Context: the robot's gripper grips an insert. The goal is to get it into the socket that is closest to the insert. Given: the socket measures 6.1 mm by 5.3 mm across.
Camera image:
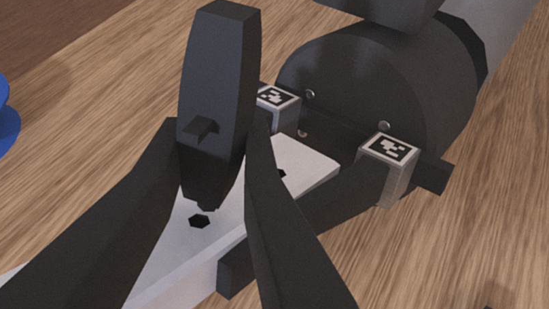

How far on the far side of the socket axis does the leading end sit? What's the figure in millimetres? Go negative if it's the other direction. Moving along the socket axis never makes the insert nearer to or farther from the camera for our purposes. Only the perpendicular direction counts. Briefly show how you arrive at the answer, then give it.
Leading end at x=207, y=205, socket at x=199, y=221
Gap along the axis ≈ 3.5 mm
Pushed straight in, it lands at x=207, y=215
Its miss has a component of 5.5 px farther from the camera
Scale that way ≈ 2.61 px/mm
Offset = 5.5 / 2.61 = 2.1 mm
=> 2.1

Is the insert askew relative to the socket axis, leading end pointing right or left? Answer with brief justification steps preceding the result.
Leading end at x=207, y=205
50 mm back along its center line: x=229, y=11
If it were straight, that would be at x=222, y=7
The difference has a component of 7.4 px right
At about 5.23 px/mm, that's 7.4 / 5.23 = 1.4 mm
Its tail end leans asin(1.4 / 50) = 2° that way, so its leading end points left
=> left

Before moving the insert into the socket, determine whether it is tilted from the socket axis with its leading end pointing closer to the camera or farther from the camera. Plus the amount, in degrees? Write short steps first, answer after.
Leading end at x=207, y=205
50 mm back along its center line: x=229, y=11
If it were straight, that would be at x=222, y=7
The difference has a component of 2.1 px closer to the camera
At about 1.41 px/mm, that's 2.1 / 1.41 = 1.5 mm
Its tail end leans asin(1.5 / 50) = 2° that way, so its leading end points farther from the camera
=> farther, 2°

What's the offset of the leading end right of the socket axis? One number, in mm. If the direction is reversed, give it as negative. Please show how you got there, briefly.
Leading end at x=207, y=205, socket at x=199, y=221
Gap along the axis ≈ 3.5 mm
Pushed straight in, it lands at x=207, y=215
Its miss has a component of 7.6 px right
Scale that way ≈ 3.91 px/mm
Offset = 7.6 / 3.91 = 1.9 mm
=> 1.9

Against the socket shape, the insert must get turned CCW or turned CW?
CW

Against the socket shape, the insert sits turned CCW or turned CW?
CCW
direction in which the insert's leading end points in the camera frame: [-0.17, 0.81, 0.56]
